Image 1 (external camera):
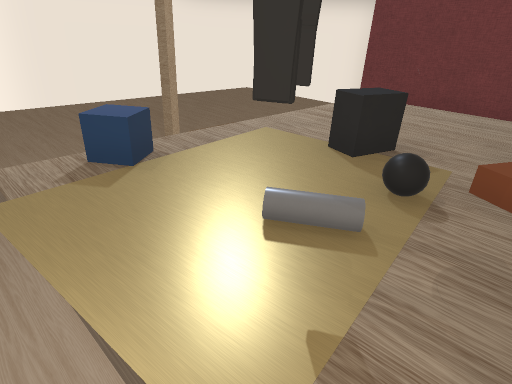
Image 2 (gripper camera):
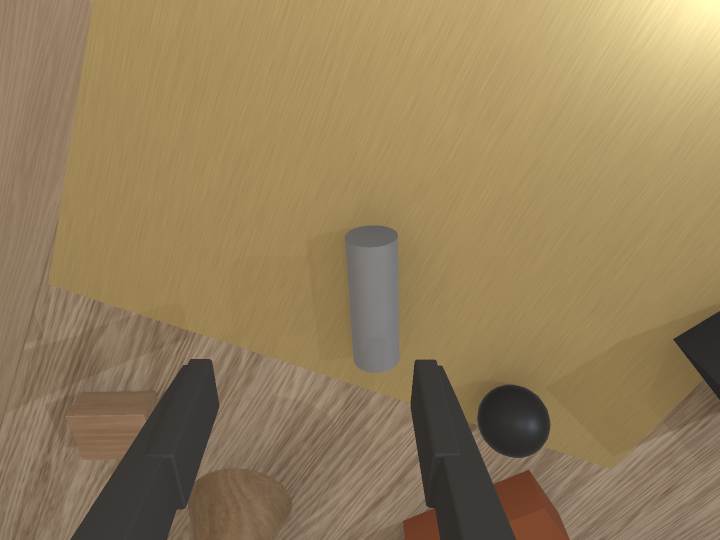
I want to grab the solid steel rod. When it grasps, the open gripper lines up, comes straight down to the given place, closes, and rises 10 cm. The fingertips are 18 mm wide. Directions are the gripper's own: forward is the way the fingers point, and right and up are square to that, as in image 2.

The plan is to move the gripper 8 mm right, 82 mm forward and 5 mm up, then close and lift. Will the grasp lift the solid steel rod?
No

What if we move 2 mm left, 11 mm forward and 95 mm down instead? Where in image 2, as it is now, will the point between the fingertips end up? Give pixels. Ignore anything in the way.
(318, 529)

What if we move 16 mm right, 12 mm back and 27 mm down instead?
(362, 471)

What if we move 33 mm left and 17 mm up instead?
(207, 341)

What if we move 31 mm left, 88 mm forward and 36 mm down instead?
(269, 320)

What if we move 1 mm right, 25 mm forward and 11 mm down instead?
(322, 360)

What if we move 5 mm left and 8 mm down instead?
(301, 402)

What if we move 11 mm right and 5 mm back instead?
(348, 393)
